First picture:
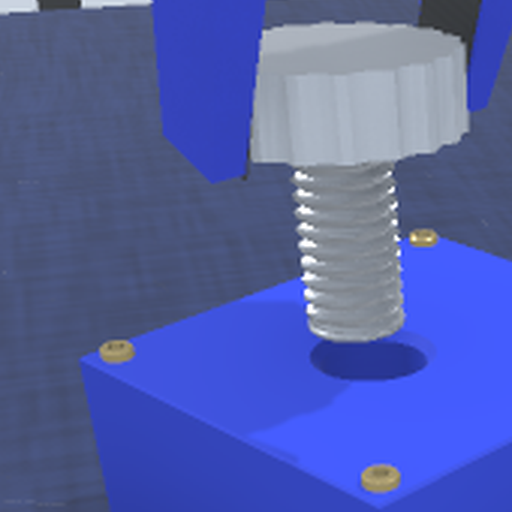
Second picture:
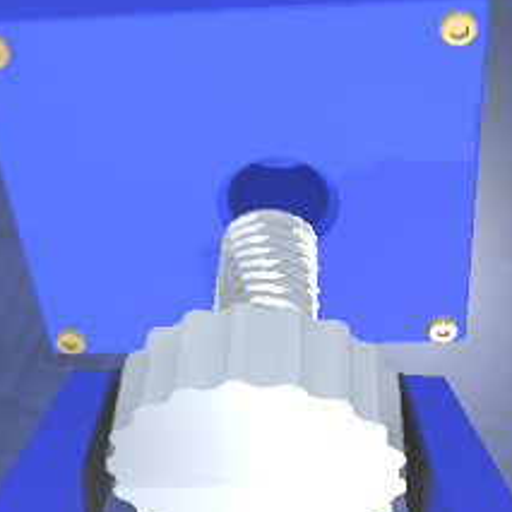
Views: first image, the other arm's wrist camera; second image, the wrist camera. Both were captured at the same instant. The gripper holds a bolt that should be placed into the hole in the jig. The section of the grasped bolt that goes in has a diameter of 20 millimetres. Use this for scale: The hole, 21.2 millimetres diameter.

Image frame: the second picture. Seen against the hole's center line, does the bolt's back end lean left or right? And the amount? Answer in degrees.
left, 1°

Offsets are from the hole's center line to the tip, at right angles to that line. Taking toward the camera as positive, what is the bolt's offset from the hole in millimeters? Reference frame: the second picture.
-7 mm

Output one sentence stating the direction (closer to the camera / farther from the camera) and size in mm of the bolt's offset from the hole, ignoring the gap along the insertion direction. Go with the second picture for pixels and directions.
The bolt is 7 mm farther from the camera.

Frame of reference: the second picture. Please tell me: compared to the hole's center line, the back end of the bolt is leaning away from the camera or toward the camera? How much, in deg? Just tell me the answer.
away, 3°

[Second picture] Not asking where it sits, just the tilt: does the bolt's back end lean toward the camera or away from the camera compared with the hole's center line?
away
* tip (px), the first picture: [356, 325]
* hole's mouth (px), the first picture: [373, 353]
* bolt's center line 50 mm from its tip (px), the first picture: [333, 60]
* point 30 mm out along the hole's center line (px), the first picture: [361, 203]
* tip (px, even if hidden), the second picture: [269, 242]
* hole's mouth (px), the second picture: [278, 205]
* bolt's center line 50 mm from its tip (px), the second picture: [255, 463]
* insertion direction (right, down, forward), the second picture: [0.02, -0.55, 0.83]
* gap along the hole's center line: 3 mm
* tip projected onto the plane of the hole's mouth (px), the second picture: [269, 231]
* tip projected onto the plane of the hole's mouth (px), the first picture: [358, 340]
